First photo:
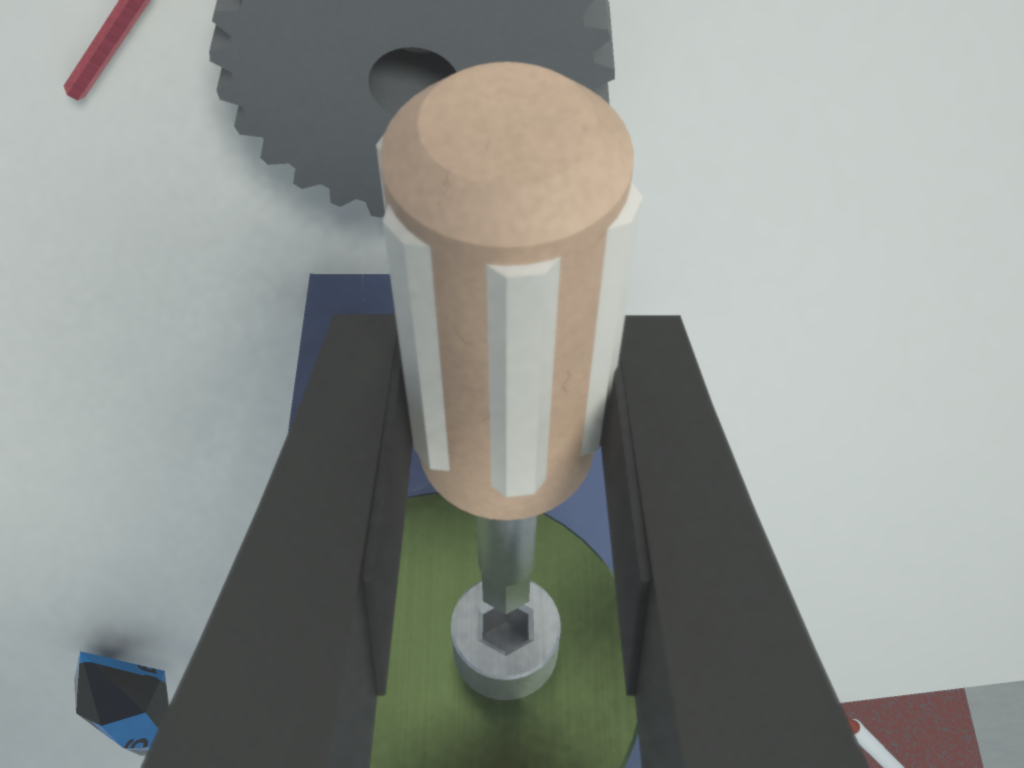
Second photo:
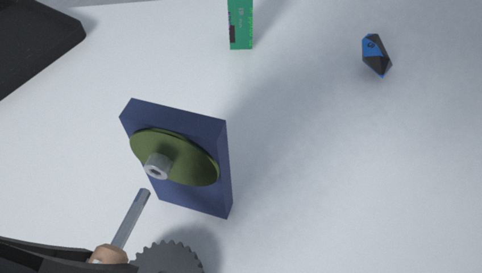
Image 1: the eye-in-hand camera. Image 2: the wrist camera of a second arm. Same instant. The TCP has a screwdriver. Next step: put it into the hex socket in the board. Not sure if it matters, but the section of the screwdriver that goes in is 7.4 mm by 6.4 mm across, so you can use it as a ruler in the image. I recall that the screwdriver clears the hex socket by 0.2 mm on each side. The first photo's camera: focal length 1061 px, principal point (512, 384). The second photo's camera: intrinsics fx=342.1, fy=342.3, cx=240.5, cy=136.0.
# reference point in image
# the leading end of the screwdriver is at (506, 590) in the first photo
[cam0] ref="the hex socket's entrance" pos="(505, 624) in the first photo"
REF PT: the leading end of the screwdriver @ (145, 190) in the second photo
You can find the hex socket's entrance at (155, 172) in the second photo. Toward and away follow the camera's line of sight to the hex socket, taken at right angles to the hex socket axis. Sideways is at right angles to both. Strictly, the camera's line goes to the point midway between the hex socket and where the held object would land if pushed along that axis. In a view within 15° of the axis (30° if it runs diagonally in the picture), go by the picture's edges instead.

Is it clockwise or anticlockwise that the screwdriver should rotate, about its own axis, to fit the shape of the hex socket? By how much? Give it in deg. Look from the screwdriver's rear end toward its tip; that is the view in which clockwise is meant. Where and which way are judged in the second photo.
0.0°
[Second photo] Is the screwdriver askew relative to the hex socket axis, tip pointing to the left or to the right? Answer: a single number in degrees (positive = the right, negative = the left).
-0.1
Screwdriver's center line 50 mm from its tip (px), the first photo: (506, 392)
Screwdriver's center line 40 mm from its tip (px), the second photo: (113, 252)
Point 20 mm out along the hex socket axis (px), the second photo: (140, 200)
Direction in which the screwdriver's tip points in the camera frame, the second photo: [0.30, -0.78, 0.55]
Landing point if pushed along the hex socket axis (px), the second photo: (155, 172)
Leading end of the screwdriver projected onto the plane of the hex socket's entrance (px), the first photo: (505, 624)
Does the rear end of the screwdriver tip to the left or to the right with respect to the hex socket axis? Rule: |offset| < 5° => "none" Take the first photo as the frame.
none
